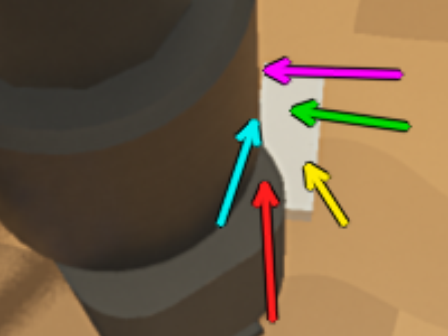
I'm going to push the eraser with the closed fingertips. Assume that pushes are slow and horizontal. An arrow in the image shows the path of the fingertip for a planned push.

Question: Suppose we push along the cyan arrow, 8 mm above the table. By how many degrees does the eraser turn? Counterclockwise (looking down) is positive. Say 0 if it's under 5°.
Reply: 0
